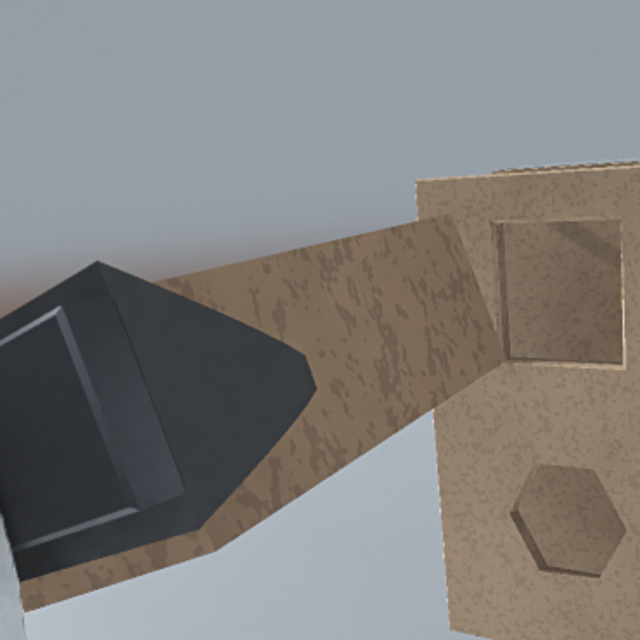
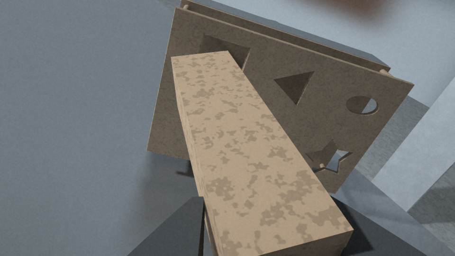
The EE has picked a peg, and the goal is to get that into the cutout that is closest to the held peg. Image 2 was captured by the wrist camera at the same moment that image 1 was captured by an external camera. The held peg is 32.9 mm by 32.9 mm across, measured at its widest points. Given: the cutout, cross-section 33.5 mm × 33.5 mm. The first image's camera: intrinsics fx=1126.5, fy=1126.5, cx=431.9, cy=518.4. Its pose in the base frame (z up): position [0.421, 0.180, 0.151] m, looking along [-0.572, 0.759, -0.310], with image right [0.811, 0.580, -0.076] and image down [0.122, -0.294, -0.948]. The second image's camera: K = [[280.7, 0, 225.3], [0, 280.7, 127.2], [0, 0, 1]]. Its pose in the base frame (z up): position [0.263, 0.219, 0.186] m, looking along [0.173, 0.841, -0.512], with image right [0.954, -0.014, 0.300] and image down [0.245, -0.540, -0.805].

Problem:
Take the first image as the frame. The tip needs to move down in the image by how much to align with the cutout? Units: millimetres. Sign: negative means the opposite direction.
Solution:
4.2

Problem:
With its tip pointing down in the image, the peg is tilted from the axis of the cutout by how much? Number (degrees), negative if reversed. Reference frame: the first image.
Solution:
-3

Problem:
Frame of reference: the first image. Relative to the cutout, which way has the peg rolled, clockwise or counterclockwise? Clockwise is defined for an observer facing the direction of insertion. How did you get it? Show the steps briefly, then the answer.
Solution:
Across its tip, its midline runs from x=385, y=242 to x=441, y=384
Matched to the cutout, that would run from x=407, y=236 to x=419, y=387
So it's rolled about 19° counterclockwise
Final answer: counterclockwise

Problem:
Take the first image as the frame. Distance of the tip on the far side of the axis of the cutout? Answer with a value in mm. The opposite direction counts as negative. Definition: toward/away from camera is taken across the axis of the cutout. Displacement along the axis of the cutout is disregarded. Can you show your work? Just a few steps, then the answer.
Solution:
The first image: tip at x=413, y=313, cutout at x=556, y=293
The second image: tip at x=201, y=79, cutout at x=220, y=63
Let g be the gap along the axis, d the offset away from the first image's camera, and s the offset downward in the first image
s ≈ -4.2 mm
In the first image it looks 31.1 mm out along the axis: 0.51 g + 0.86 d + 0.01 s = 31.1
In the second image it looks -11.4 mm across the axis (right is positive): -1.0 d - 0.06 s = -11.4
Solving: g = 41.4 mm, d = 11.7 mm
Final answer: 11.7

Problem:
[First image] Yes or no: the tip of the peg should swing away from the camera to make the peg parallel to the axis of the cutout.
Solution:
no

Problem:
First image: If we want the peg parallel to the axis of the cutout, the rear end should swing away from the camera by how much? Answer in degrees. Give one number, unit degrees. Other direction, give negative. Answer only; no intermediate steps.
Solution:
15
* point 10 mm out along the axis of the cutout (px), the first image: x=535, y=299
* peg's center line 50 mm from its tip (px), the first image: x=311, y=357
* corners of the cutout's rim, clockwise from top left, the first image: x=494, y=224, x=618, y=220, x=621, y=365, x=501, y=360
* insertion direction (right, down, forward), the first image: [0.58, -0.29, 0.76]
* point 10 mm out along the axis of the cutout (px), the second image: x=220, y=68
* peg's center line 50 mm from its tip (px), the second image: x=222, y=128
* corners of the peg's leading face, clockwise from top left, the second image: x=170, y=56, x=227, y=50, x=227, y=99, x=177, y=106
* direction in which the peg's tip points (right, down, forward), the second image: [-0.26, -0.59, 0.77]
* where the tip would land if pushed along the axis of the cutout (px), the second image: x=204, y=57
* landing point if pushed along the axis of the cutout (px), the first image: x=512, y=287
